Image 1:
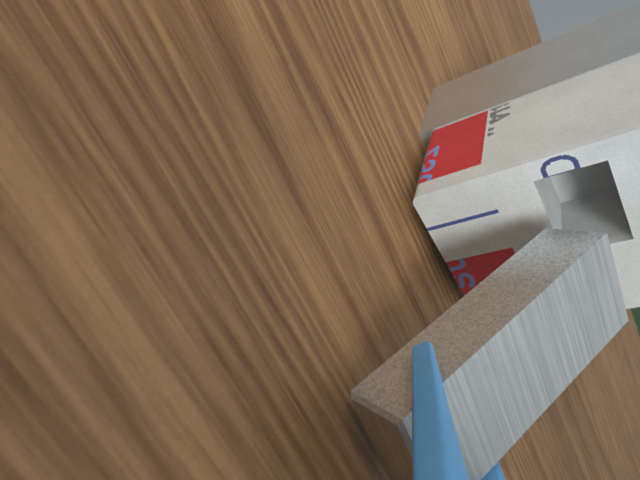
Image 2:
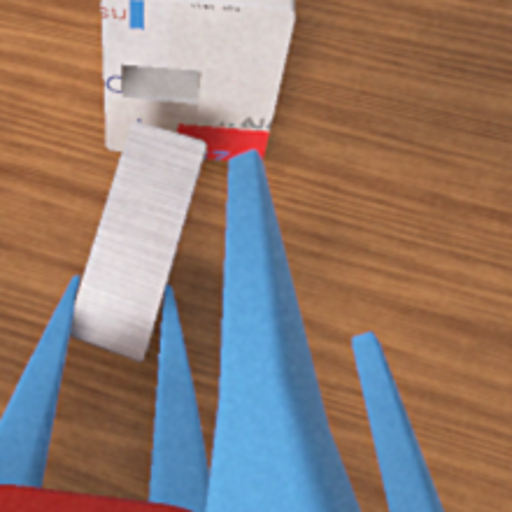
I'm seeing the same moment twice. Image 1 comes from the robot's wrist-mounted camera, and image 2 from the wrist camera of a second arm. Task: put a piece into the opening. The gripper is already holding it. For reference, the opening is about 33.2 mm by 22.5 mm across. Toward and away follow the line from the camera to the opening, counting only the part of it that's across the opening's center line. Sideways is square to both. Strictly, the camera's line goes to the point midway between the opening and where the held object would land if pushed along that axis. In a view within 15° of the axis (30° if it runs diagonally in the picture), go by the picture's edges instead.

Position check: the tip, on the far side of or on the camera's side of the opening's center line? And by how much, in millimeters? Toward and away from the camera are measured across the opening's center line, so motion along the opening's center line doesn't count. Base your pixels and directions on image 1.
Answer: far side, 6.2 mm

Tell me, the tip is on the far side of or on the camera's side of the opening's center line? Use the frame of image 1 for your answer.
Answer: far side

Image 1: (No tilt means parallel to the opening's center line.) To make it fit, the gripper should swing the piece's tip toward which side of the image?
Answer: Left

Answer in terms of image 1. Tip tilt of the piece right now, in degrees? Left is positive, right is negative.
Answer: -32°
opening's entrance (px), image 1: (584, 210)
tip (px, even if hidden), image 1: (588, 271)
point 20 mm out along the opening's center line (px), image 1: (588, 249)
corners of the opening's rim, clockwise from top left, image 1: (533, 181), (608, 160), (633, 239), (563, 253)
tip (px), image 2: (170, 133)
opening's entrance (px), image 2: (160, 84)
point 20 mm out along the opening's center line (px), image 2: (156, 122)
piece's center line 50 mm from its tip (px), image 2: (134, 254)
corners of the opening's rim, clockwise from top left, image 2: (121, 64), (201, 70), (197, 103), (121, 97)
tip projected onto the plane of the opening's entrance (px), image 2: (174, 88)
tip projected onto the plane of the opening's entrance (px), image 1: (583, 225)

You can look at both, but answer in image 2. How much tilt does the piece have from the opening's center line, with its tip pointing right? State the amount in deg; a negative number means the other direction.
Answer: 12

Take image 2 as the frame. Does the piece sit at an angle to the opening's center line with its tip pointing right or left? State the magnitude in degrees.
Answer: right, 12°

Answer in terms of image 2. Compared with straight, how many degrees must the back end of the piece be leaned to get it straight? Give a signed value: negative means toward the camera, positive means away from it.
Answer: -31°

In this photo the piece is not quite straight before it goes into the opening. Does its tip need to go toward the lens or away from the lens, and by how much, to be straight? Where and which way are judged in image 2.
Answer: Away from the lens, 31°
